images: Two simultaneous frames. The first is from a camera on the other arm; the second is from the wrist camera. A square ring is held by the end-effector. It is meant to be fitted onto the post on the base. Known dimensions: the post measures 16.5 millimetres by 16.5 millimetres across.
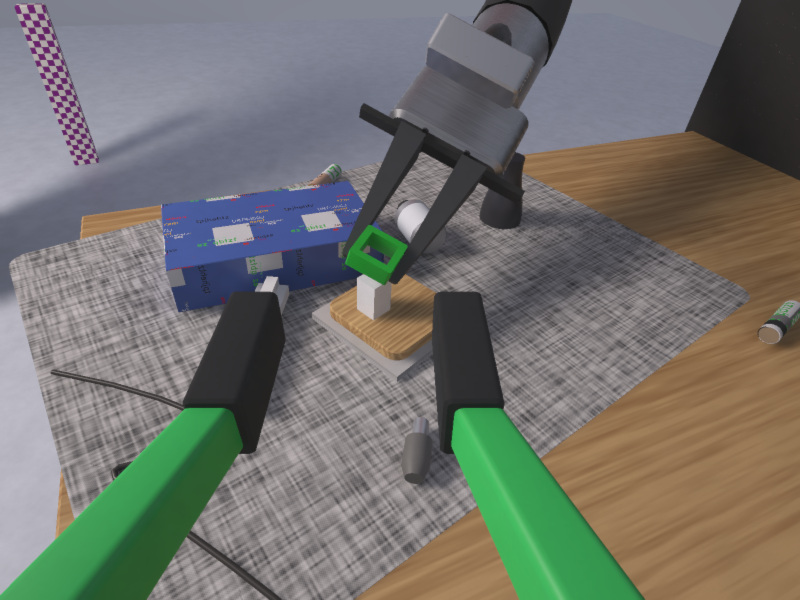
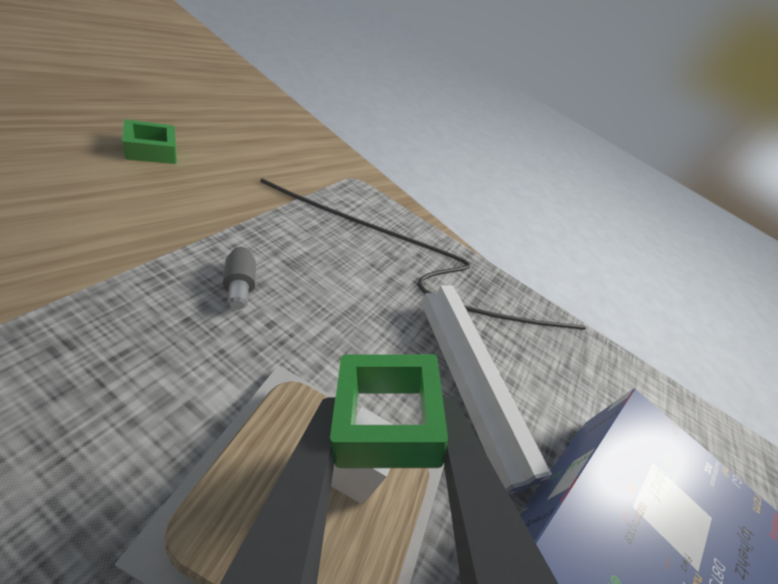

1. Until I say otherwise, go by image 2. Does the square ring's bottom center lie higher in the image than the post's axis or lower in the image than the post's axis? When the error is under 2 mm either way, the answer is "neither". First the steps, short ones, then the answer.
Bottom at (388, 420), post at (373, 439)
Gap along the axis ≈ 13.8 mm
Pushed straight on, it lands at (375, 440)
Its miss has a component of 0.6 px down in the image
Scale that way ≈ 3.05 px/mm
Offset = 0.6 / 3.05 = 0.2 mm
Final answer: neither

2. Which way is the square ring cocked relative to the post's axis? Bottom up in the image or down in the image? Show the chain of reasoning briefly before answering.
Bottom at (388, 420)
10 mm back along its center line: (388, 399)
If it were straight, that would be at (400, 404)
The difference has a component of 3.6 px up in the image
At about 3.23 px/mm, that's 3.6 / 3.23 = 1.1 mm
Its top leans asin(1.1 / 10) = 6° that way, so its bottom points down in the image
Final answer: Down

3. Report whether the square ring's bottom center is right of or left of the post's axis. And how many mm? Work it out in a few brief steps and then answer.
Bottom at (388, 420), post at (373, 439)
Gap along the axis ≈ 13.8 mm
Pushed straight on, it lands at (375, 440)
Its miss has a component of 2.1 px right
Scale that way ≈ 3.04 px/mm
Offset = 2.1 / 3.04 = 0.7 mm
Final answer: Right, 0.7 mm

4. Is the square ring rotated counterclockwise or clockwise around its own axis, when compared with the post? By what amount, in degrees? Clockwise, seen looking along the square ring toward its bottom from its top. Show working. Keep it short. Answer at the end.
Across its bottom, its midline runs from (339, 420) to (438, 420)
Matched to the post, that would run from (344, 405) to (436, 437)
So it's rolled about 21° counterclockwise
Final answer: Counterclockwise, 21°
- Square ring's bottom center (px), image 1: (374, 261)
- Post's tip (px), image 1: (374, 278)
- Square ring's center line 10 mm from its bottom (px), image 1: (378, 251)
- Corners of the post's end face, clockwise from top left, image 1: (356, 278), (374, 268), (392, 278), (374, 289)
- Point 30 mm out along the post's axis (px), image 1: (375, 240)
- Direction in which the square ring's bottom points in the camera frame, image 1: [-0.30, 0.58, 0.76]
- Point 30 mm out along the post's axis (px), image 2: (405, 391)
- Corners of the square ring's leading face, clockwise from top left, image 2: (344, 381), (433, 381), (443, 468), (334, 468)
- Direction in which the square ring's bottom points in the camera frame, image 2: [0.00, 0.79, 0.61]
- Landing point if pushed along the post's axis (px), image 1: (373, 277)
